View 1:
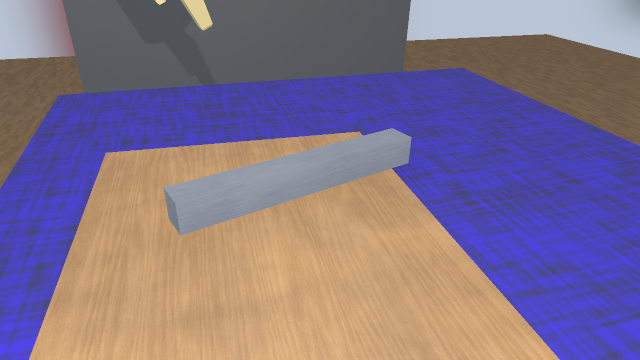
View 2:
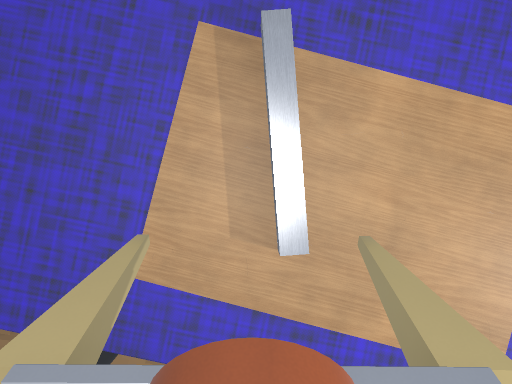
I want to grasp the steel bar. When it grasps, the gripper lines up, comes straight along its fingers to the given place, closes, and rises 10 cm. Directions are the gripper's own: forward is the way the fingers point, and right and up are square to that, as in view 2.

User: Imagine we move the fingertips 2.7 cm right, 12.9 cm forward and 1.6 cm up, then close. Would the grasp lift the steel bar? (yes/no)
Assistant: yes

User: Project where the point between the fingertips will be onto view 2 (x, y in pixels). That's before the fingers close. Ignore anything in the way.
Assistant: [286, 137]
